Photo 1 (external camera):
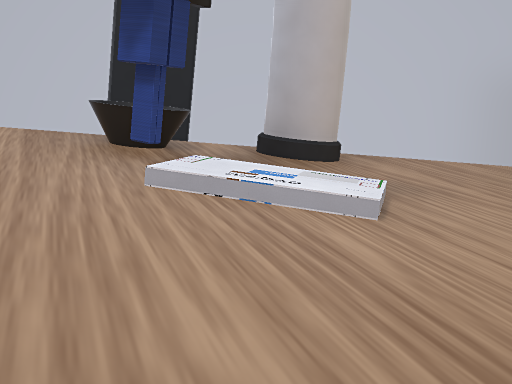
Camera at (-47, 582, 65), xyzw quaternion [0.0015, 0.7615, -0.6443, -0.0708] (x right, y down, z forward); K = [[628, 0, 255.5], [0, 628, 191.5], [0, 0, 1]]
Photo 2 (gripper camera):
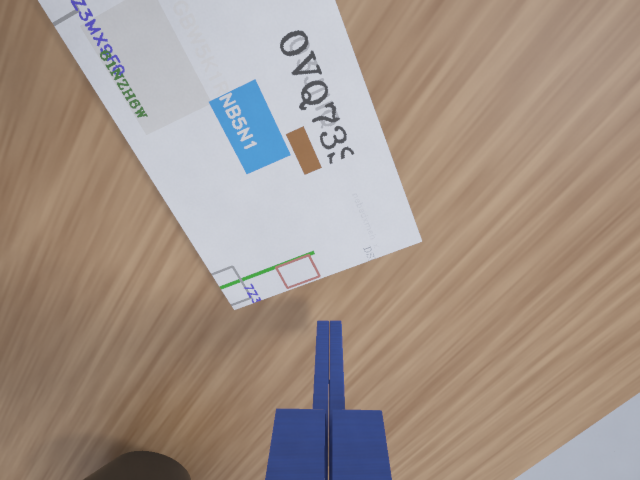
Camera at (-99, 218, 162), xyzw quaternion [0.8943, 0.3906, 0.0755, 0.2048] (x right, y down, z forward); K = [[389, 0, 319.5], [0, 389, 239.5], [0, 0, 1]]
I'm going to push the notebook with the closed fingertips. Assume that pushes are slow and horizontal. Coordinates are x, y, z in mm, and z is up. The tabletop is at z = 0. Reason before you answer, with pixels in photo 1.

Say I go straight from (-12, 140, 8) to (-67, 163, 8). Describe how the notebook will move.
Center of mass: (273, 183)
Path: (139, 160) to (217, 172)
The line of the push goes through the center of mass.
That leaves almost no lever to turn it.
Answer: It slides along with almost no turn.
